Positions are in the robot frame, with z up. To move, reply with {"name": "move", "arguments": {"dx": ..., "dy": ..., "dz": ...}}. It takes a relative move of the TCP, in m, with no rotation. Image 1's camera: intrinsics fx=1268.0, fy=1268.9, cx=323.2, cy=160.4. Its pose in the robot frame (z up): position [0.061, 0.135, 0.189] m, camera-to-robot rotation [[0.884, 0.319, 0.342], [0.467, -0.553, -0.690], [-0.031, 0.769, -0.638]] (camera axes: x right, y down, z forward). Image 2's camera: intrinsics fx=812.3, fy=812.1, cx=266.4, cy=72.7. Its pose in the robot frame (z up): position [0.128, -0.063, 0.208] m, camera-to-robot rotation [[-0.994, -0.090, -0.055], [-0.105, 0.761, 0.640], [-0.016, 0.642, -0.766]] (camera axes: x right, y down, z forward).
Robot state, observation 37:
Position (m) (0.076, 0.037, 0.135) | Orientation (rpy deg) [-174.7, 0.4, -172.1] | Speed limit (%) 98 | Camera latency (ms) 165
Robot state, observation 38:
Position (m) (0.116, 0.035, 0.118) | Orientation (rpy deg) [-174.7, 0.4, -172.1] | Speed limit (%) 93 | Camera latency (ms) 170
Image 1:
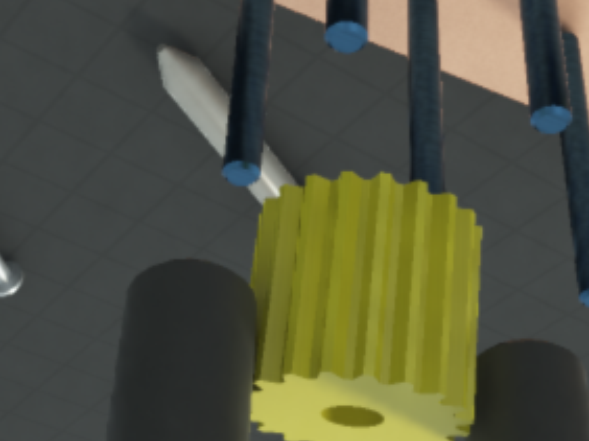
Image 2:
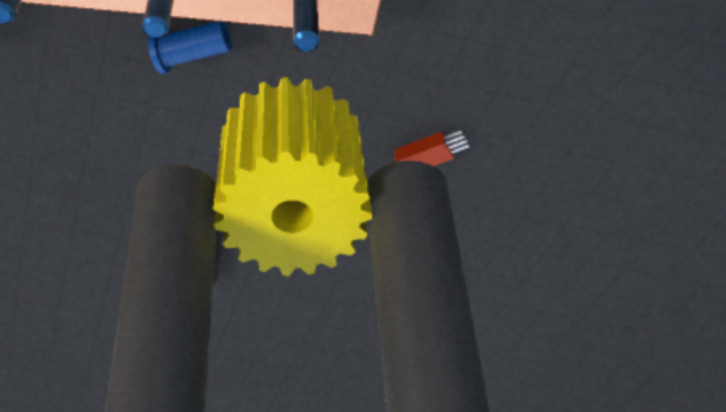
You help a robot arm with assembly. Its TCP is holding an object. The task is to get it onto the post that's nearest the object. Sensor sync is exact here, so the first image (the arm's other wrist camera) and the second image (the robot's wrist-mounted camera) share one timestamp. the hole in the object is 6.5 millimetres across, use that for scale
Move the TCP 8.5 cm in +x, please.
{"name": "move", "arguments": {"dx": 0.085, "dy": 0.000, "dz": 0.000}}
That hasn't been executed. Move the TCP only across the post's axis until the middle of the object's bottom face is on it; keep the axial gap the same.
{"name": "move", "arguments": {"dx": -0.003, "dy": 0.000, "dz": 0.000}}
